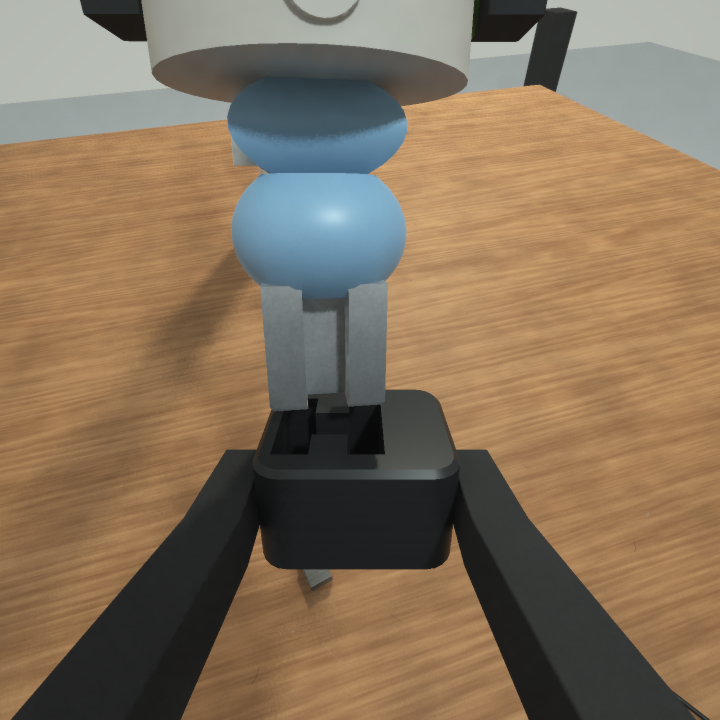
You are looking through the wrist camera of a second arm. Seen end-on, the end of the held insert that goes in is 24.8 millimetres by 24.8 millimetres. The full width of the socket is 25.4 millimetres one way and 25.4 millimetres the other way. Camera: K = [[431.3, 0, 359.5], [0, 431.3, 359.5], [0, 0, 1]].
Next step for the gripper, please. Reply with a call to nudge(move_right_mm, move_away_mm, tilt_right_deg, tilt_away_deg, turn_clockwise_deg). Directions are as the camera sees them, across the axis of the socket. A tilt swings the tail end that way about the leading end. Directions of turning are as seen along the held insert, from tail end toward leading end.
nudge(1.2, -2.1, 0, -3, 8)

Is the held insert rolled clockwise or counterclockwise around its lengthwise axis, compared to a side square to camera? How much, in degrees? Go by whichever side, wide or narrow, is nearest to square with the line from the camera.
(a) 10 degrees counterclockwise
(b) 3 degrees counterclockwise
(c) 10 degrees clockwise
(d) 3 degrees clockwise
b
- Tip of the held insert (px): [324, 385]
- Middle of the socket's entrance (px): [331, 423]
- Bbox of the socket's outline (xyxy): [270, 398, 384, 454]
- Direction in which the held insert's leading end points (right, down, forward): [0.00, 0.94, 0.35]
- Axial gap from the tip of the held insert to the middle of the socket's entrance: 9 mm
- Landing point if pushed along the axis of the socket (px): [326, 419]
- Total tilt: 3 degrees
